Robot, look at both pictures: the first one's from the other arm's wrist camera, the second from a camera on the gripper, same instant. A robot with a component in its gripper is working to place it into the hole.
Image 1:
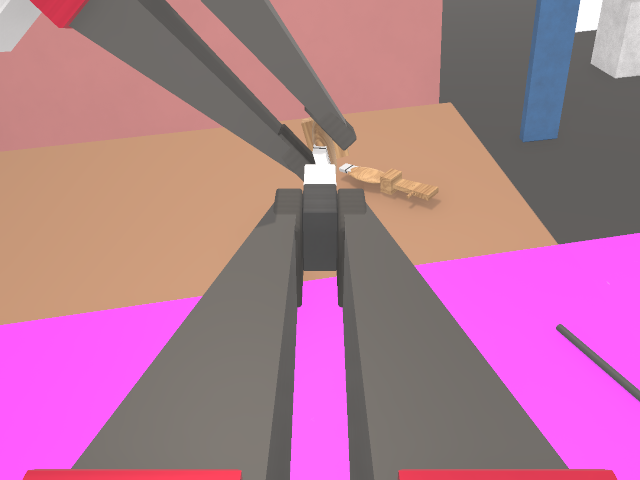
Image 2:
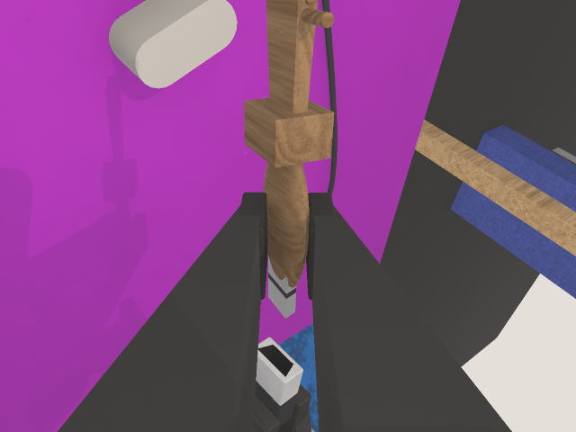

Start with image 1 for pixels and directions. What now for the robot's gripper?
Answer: Swing the component's tail end 10 degrees toward the viewer, pivoting on its tip. Roll it 16 degrees anticlockwise, as seen from its tail end. Shift the component 0.9 mm to the left and 2.4 mm toward the viewer. Then slide it straight in.
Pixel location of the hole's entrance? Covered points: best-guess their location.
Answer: (320, 191)
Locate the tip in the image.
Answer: (323, 168)
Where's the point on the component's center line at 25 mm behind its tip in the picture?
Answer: (324, 150)
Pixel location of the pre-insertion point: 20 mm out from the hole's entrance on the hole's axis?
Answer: (320, 158)
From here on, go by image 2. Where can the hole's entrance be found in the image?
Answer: (277, 358)
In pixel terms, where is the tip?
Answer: (282, 306)
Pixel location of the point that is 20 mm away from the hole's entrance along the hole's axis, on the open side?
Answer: (286, 309)
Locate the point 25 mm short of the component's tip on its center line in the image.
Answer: (284, 221)
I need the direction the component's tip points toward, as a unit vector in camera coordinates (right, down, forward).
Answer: [-0.03, 0.88, 0.47]
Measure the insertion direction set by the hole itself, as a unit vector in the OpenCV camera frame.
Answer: [-0.13, 0.80, 0.59]
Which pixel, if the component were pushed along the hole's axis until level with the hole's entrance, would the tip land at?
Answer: (274, 351)
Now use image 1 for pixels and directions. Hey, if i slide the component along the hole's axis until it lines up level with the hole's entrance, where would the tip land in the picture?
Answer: (323, 199)
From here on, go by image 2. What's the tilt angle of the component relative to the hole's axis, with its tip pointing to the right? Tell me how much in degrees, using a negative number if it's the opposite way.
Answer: 7
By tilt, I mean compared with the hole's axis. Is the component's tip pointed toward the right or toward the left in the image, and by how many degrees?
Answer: Toward the right, 7°
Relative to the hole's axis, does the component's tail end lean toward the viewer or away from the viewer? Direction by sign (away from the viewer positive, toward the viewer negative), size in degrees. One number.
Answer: 8
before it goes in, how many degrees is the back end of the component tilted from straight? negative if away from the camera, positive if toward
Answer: -8°
